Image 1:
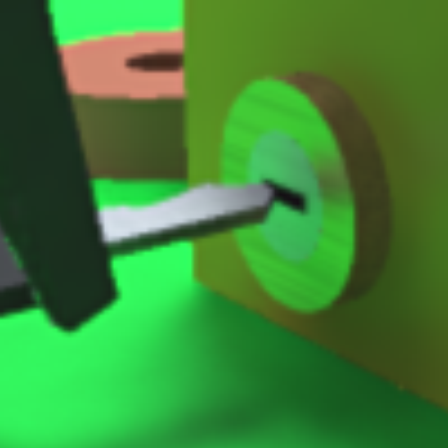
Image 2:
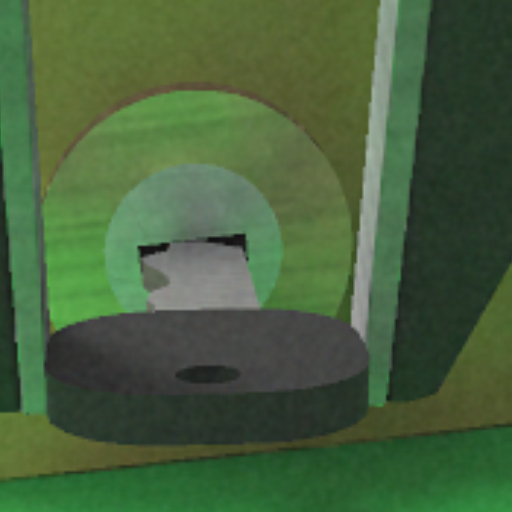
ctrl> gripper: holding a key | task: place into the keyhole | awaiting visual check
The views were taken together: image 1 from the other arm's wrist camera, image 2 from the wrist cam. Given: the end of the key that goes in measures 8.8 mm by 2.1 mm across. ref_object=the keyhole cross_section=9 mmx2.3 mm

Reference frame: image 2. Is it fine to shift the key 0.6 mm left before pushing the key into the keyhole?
Not yet. That move goes the wrong way. Turn the key 5° counterclockwise, as seen from its tail end. Shift the key 0.6 mm right. Then slide it straight in.

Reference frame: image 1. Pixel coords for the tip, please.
x=266, y=195

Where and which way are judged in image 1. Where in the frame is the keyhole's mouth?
x=284, y=196

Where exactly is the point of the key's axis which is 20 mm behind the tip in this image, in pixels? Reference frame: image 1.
x=109, y=231

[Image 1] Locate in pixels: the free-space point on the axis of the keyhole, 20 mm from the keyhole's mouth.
x=129, y=232

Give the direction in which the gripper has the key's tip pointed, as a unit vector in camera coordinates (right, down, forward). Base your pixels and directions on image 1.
[0.74, -0.17, 0.65]

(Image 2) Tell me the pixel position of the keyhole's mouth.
x=193, y=253

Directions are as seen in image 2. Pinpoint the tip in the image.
x=186, y=254

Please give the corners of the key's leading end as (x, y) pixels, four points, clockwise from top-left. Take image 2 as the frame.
x=170, y=242, x=202, y=241, x=202, y=267, x=170, y=268

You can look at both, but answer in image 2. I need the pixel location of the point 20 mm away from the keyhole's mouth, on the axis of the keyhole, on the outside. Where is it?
x=203, y=312

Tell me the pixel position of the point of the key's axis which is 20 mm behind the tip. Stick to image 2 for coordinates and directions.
x=195, y=314

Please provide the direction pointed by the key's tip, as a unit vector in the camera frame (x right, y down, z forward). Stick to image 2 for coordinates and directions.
[0.04, -0.40, 0.92]

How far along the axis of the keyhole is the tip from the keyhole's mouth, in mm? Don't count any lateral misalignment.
2.1 mm

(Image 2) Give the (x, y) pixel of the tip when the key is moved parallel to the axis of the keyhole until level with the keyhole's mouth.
x=185, y=249

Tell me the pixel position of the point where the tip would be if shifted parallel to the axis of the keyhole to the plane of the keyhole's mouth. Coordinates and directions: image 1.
x=281, y=191
